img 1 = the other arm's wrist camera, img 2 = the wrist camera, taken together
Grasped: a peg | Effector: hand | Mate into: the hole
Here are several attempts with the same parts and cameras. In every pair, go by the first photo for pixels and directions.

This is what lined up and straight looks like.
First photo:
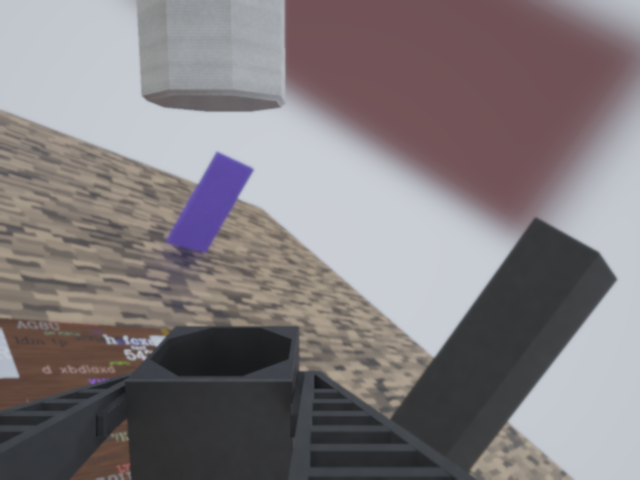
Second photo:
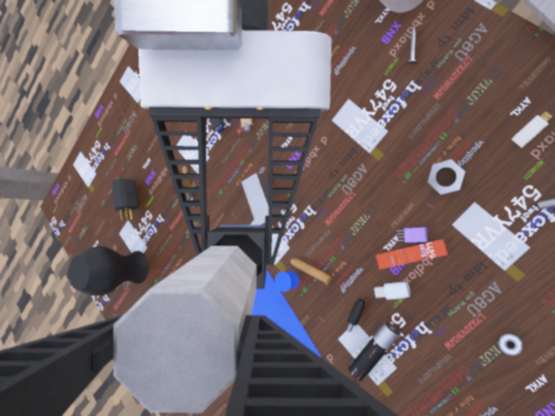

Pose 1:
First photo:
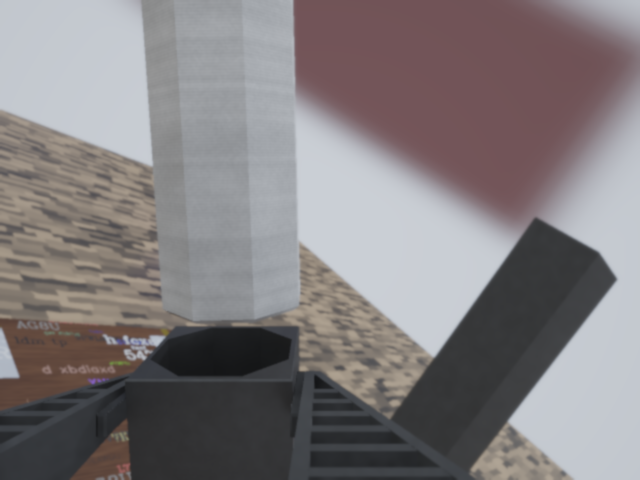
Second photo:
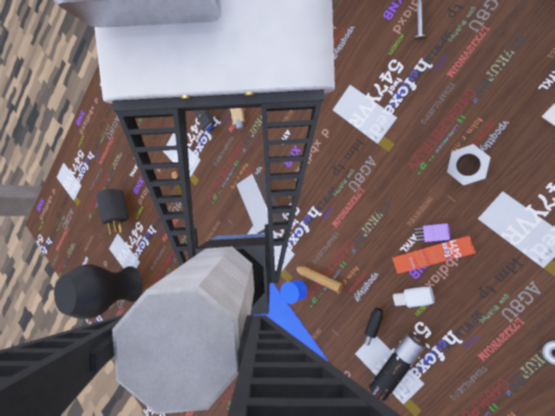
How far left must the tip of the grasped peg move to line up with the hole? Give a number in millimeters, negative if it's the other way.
3
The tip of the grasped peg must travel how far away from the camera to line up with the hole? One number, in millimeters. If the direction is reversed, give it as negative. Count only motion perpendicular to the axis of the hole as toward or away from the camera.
5
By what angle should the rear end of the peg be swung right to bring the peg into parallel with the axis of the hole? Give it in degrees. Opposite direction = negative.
1
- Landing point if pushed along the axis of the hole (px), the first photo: [236, 354]
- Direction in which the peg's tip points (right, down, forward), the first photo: [0.02, 0.99, 0.15]

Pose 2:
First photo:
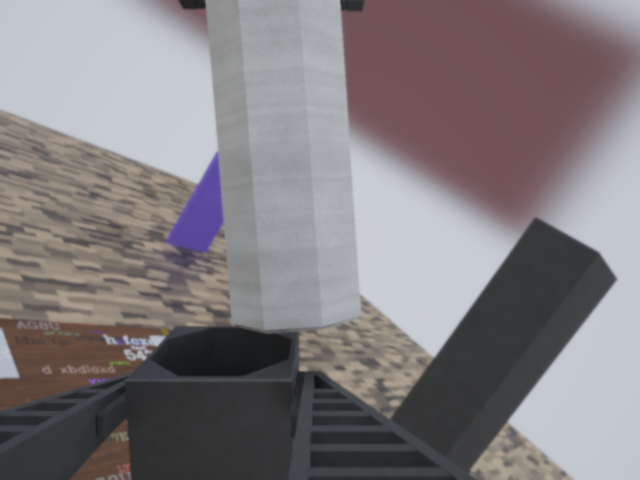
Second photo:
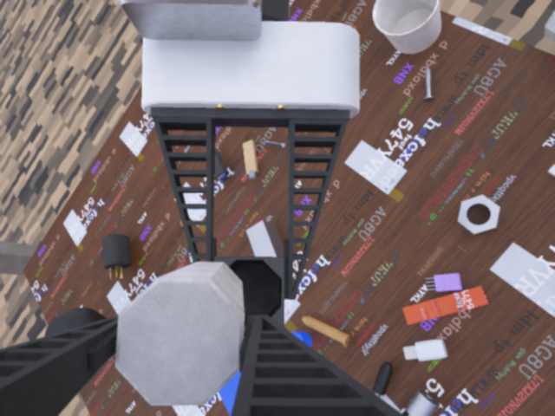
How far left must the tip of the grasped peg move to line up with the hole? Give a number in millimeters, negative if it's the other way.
21
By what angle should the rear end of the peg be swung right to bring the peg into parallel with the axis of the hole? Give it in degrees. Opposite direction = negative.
3
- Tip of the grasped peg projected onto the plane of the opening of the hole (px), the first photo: [298, 347]
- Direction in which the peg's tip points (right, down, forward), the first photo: [0.07, 1.00, 0.05]

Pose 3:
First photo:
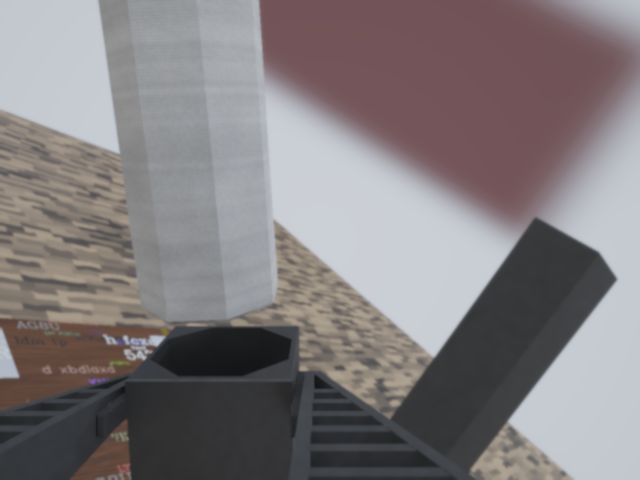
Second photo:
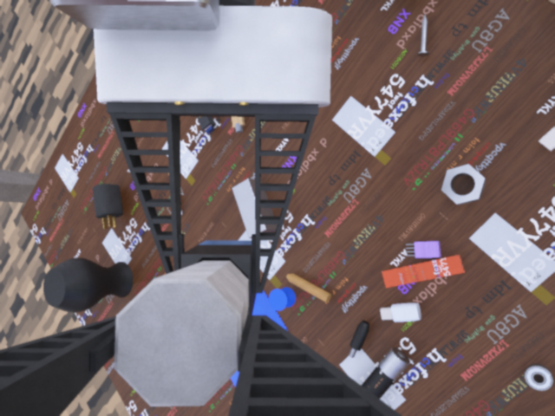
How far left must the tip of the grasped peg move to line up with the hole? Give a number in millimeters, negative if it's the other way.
-3
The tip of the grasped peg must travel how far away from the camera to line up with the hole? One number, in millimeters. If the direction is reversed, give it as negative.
0
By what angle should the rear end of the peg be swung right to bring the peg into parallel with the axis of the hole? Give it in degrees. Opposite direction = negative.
4
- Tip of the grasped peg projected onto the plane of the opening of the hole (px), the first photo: [215, 350]
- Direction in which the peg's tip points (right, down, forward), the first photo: [0.04, 0.97, 0.24]
